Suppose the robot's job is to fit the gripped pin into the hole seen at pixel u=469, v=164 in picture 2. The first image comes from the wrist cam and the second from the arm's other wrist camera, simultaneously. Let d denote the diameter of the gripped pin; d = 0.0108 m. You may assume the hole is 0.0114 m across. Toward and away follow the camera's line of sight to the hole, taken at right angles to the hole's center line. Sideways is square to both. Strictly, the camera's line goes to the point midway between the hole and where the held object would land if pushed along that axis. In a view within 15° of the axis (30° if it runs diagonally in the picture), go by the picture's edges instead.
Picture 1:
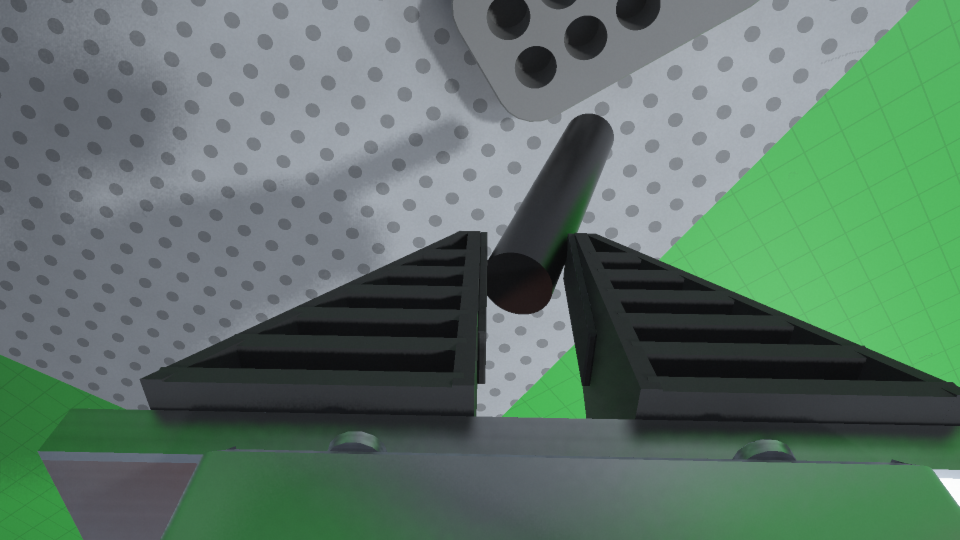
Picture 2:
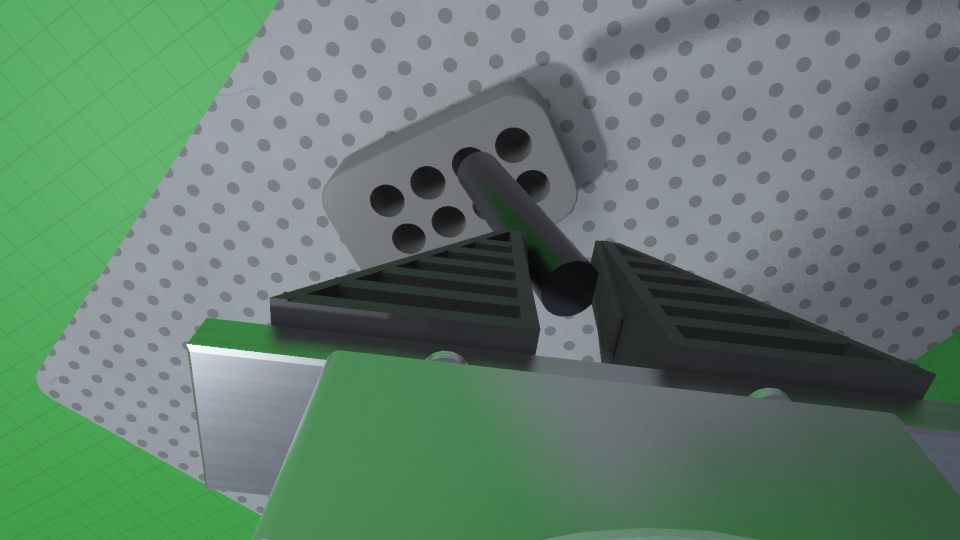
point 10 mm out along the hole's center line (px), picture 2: (468, 175)
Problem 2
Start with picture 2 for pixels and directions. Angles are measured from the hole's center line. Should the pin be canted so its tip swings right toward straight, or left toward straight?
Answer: Right
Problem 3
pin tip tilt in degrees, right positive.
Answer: -17
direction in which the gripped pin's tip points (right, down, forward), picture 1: [0.31, -0.53, 0.79]
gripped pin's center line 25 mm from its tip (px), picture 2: (509, 211)
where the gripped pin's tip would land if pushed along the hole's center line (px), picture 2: (484, 127)
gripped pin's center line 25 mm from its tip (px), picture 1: (565, 185)
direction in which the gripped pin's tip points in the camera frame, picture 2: [-0.26, -0.46, 0.85]
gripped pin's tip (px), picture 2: (478, 172)
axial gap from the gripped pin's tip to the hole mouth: 40.7 mm
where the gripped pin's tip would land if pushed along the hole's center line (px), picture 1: (569, 84)
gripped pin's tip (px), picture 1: (589, 137)
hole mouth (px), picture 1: (585, 38)
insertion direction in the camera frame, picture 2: [0.04, -0.47, 0.88]
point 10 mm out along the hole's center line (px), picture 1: (590, 47)
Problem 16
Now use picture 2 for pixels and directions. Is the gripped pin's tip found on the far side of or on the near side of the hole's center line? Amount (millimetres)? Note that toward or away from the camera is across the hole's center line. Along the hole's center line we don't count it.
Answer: 12.4 mm to the near side
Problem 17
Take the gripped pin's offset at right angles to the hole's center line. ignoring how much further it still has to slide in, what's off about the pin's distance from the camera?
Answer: it's too close
